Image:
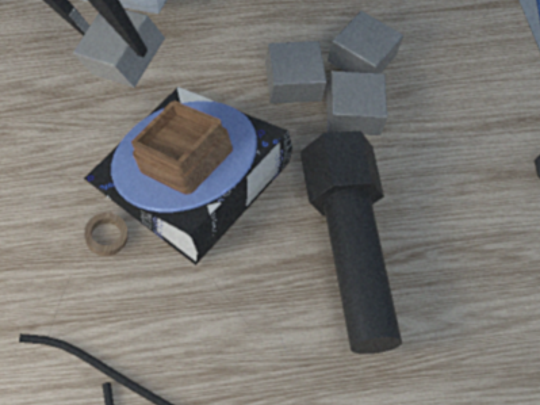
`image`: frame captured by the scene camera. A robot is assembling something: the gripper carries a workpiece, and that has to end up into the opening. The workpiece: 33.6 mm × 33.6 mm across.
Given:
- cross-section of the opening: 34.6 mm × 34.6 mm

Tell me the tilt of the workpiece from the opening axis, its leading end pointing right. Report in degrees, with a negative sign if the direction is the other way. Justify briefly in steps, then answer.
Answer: Leading end at [129, 57]
20 mm back along its center line: [111, 36]
If it were straight, that would be at [118, 29]
The difference has a component of 9.0 px left
At about 1.83 px/mm, that's 9.0 / 1.83 = 4.9 mm
Its rear end leans asin(4.9 / 20) = 14° that way, so its leading end points right
Final answer: +14

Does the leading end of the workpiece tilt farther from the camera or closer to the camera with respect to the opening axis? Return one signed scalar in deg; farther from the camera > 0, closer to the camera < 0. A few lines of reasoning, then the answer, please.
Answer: Leading end at [129, 57]
20 mm back along its center line: [111, 36]
If it were straight, that would be at [118, 29]
The difference has a component of 3.1 px closer to the camera
At about 1.05 px/mm, that's 3.1 / 1.05 = 3.0 mm
Its rear end leans asin(3.0 / 20) = 9° that way, so its leading end points farther from the camera
Final answer: +9

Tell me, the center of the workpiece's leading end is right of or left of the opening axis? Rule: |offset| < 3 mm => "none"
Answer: left

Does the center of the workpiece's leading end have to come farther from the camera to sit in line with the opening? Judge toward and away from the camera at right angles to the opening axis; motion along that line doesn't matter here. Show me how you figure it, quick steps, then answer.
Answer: Leading end at [129, 57], opening at [175, 131]
Gap along the axis ≈ 54.5 mm
Pushed straight in, it lands at [156, 125]
Its miss has a component of 13.2 px farther from the camera
Scale that way ≈ 1.1 px/mm
Offset = 13.2 / 1.1 = 12.0 mm
Final answer: no

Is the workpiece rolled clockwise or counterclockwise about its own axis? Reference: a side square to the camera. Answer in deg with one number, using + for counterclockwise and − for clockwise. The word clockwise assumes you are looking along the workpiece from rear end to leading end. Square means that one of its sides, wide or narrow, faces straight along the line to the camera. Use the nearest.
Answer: +23

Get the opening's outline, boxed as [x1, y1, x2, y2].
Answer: [136, 104, 215, 160]

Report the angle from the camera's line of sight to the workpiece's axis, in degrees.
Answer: 47°

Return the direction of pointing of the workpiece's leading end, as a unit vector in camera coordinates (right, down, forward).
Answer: [0.48, 0.44, 0.75]
